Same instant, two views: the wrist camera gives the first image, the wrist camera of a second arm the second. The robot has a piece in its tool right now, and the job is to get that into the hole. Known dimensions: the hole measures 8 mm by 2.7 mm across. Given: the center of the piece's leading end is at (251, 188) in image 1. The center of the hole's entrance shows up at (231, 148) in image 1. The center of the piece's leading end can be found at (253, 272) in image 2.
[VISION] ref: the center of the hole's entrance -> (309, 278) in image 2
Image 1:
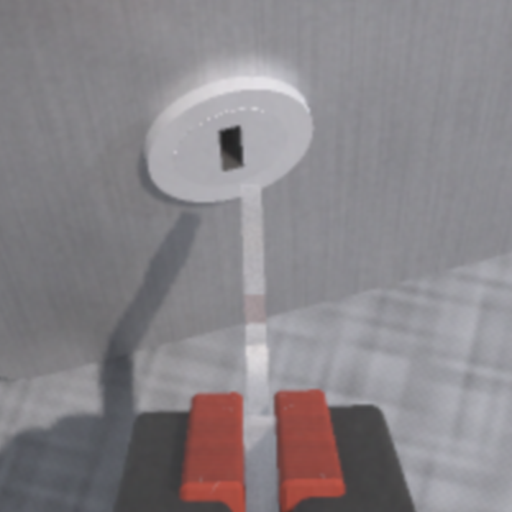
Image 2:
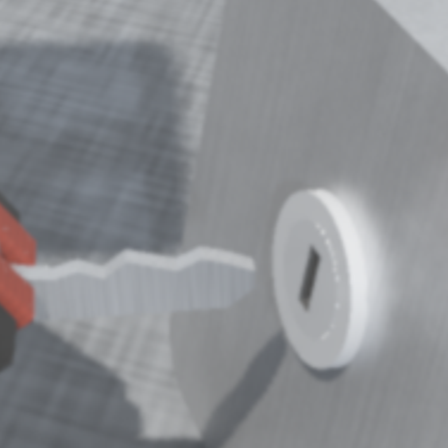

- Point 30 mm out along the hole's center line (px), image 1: (305, 370)
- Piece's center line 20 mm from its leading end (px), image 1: (256, 359)
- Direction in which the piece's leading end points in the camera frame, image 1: [-0.03, -0.97, 0.24]
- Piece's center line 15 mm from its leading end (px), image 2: (117, 282)
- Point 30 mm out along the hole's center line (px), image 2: (50, 297)
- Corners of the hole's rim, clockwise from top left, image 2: (311, 242), (321, 257), (307, 314), (298, 299)
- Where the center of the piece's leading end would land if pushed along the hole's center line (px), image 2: (314, 268)
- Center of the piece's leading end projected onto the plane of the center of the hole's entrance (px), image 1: (234, 138)

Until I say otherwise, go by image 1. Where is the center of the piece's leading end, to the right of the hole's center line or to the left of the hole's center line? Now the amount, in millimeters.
0.7 mm right

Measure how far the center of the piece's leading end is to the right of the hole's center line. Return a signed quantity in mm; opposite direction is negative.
0.7

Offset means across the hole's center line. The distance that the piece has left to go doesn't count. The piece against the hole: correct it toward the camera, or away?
away

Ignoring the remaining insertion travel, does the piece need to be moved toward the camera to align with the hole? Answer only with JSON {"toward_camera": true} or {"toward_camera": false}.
{"toward_camera": false}

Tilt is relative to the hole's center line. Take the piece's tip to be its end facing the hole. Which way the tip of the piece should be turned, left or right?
It should be turned to the left.

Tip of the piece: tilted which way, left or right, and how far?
15° to the right

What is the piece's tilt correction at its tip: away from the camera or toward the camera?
The tip needs 10° away from the camera.

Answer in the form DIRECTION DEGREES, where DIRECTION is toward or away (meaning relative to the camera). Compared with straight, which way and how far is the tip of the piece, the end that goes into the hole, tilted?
toward 10

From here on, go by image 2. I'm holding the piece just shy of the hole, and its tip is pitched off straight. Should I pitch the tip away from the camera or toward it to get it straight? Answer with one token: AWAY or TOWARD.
AWAY
